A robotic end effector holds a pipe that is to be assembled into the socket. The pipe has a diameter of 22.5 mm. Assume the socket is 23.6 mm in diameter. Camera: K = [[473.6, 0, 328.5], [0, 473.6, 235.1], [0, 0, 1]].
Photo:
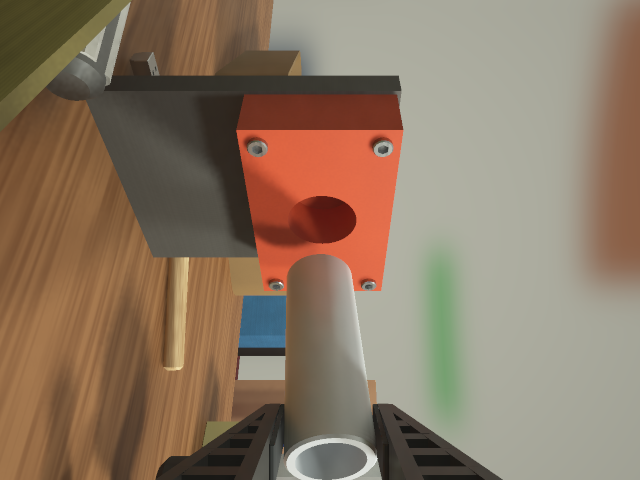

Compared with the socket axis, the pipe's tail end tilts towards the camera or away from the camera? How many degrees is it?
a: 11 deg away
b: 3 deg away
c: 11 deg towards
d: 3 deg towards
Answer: c
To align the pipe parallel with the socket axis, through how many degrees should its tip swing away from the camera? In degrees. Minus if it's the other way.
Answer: -11
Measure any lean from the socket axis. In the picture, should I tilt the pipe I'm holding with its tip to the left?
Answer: No
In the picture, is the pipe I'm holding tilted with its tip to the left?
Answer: Yes
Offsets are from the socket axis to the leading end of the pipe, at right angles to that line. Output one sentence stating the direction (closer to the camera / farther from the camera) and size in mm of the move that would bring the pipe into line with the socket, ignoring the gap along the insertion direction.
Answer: Move it 13.5 mm closer to the camera.
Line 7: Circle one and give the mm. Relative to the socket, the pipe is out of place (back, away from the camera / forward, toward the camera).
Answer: Back, away from the camera, 13.5 mm
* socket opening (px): (322, 221)
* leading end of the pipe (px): (319, 279)
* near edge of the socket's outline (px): (322, 195)
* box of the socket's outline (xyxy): [287, 196, 356, 243]
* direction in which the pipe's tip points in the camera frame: [-0.06, -0.60, 0.79]
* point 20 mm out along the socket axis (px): (321, 266)
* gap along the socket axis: 14.7 mm
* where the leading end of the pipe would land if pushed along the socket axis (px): (319, 246)
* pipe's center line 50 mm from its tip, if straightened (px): (316, 425)
